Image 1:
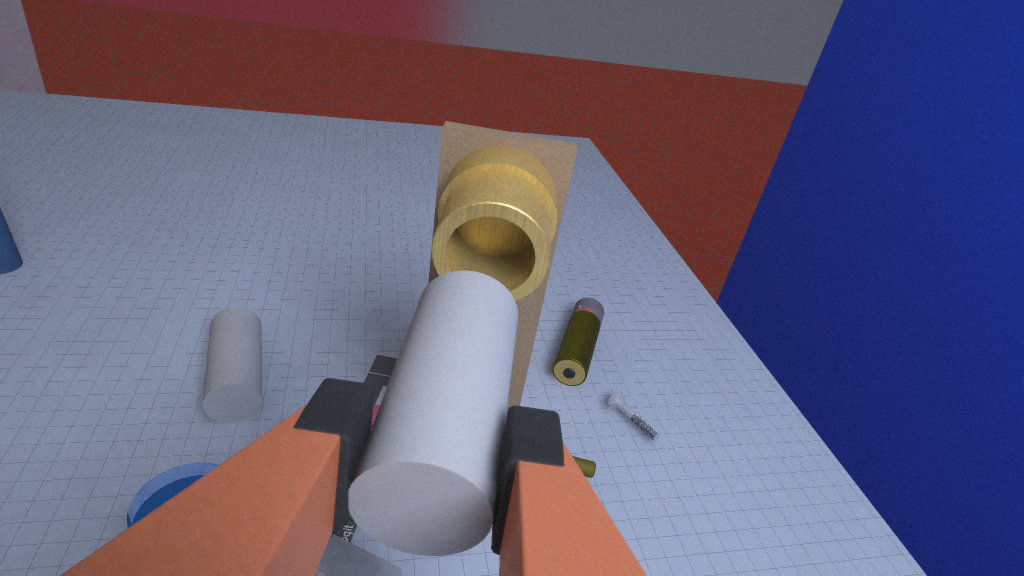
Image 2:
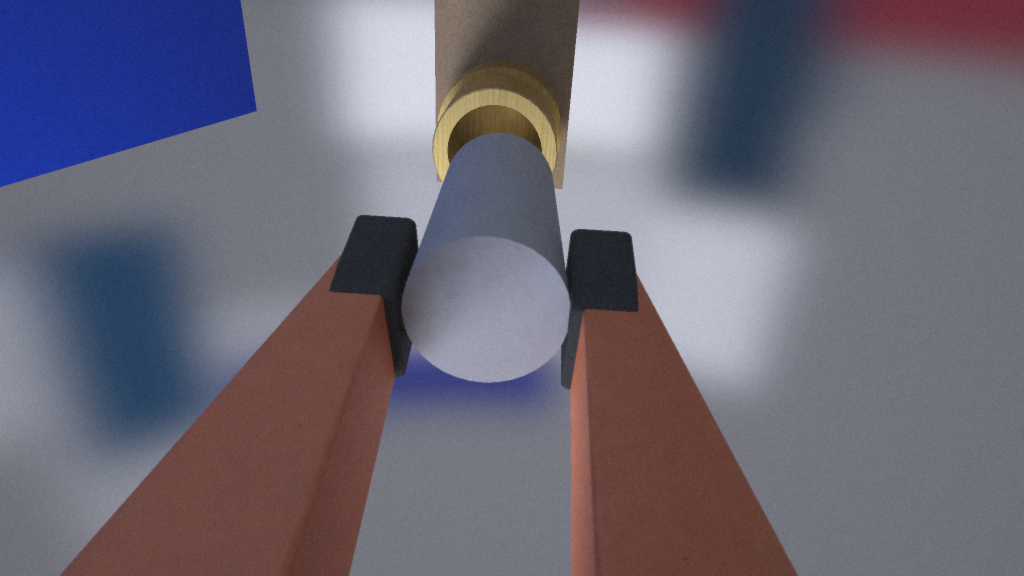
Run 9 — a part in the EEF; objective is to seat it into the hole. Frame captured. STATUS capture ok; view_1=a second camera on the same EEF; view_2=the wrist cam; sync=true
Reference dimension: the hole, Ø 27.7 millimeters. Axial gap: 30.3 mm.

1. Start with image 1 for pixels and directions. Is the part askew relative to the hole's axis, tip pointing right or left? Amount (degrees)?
right, 1°
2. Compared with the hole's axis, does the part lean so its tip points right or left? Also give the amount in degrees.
right, 1°
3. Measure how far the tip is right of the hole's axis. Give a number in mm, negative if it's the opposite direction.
-3.1
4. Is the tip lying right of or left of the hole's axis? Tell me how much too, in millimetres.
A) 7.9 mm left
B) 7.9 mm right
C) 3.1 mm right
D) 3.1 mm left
D
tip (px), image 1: x=468, y=313
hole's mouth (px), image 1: x=490, y=256
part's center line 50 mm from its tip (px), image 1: x=432, y=460
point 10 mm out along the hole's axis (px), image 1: x=487, y=274
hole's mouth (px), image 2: x=494, y=153
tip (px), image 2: x=499, y=186
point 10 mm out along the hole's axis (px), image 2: x=492, y=163
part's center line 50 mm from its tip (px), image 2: x=489, y=279
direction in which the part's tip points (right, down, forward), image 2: [0.02, -0.47, 0.88]
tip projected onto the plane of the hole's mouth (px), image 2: x=505, y=153
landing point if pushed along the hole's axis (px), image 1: x=480, y=255
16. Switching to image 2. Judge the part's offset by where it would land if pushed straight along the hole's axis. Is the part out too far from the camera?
No
